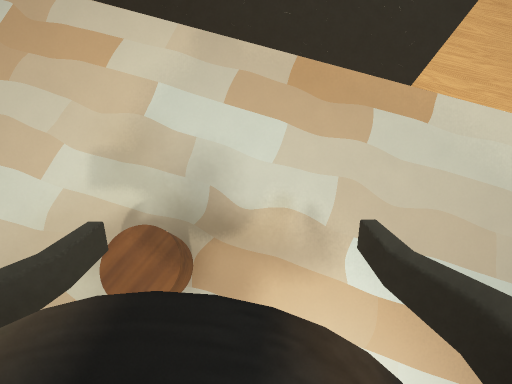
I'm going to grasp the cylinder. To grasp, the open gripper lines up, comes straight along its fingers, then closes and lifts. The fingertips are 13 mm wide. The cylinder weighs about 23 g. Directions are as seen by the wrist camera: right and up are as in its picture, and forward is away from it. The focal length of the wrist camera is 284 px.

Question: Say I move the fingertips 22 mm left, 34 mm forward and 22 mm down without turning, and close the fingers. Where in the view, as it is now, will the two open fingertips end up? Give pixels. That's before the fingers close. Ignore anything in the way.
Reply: [97, 269] and [292, 267]

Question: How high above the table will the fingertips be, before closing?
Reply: 23 mm

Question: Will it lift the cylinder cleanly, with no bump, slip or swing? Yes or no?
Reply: Yes
